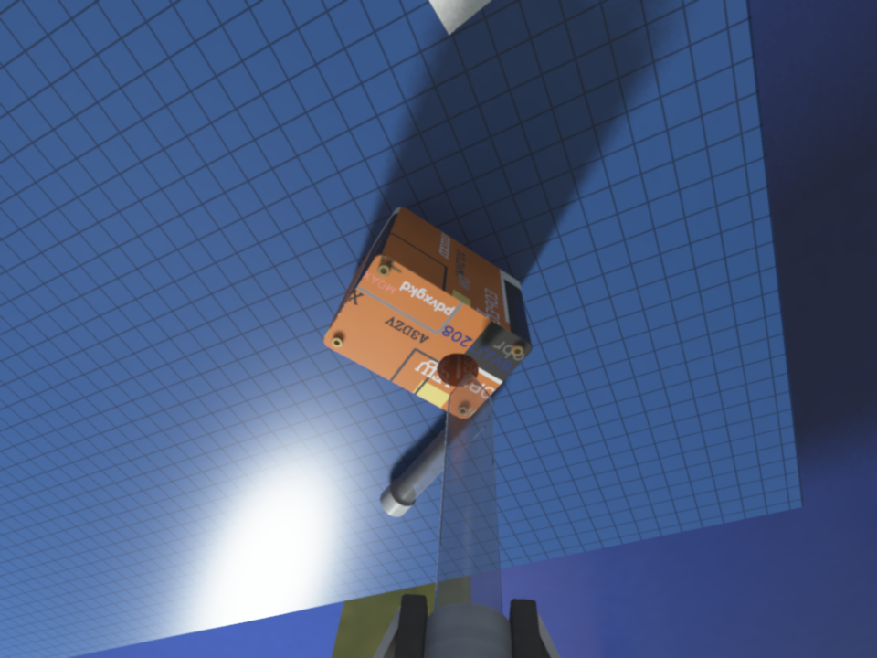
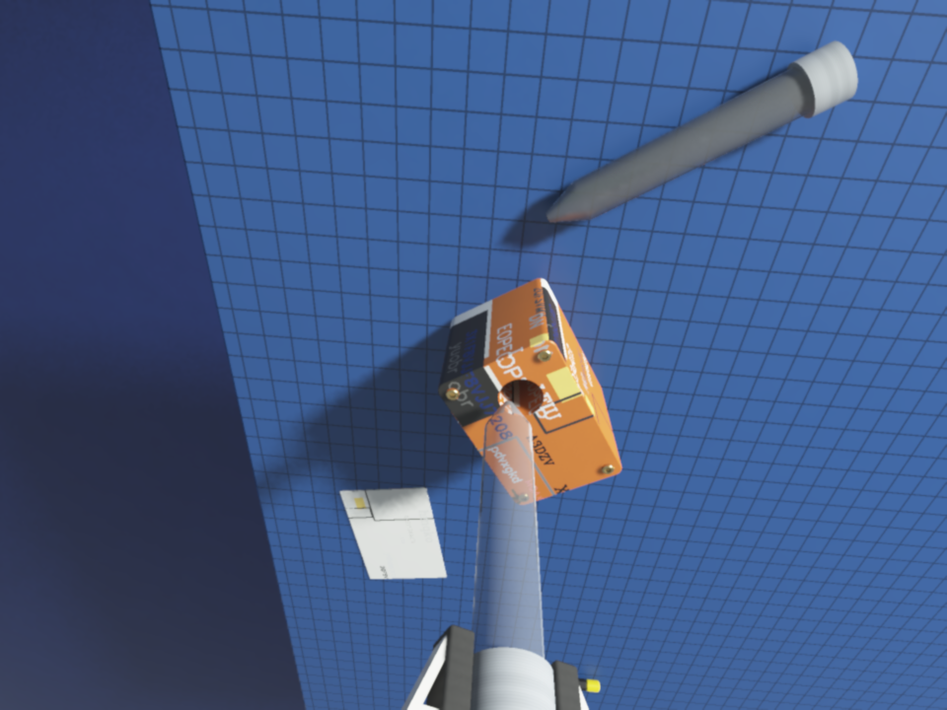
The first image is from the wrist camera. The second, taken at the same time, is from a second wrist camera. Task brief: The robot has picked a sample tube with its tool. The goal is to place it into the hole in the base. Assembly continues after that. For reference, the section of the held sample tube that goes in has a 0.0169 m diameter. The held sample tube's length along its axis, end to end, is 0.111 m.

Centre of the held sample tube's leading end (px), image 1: (469, 377)
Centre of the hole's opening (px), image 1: (457, 370)
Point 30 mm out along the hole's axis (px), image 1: (455, 418)
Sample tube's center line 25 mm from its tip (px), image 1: (469, 419)
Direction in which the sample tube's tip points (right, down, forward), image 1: [0.06, -0.52, 0.85]
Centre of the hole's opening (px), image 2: (521, 397)
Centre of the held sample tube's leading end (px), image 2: (508, 405)
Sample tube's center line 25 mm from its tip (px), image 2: (507, 449)
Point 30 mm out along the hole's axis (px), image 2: (522, 449)
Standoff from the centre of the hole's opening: 6.8 mm
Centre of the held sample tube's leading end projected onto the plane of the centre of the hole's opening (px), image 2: (508, 394)
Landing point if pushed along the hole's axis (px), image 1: (469, 368)
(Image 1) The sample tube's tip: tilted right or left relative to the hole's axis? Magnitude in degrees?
0 degrees
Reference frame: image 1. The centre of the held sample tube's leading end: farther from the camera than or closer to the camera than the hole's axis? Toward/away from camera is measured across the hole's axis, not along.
Closer
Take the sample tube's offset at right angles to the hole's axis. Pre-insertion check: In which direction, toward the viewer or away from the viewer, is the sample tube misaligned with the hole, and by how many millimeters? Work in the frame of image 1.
Toward the viewer, 1.3 mm
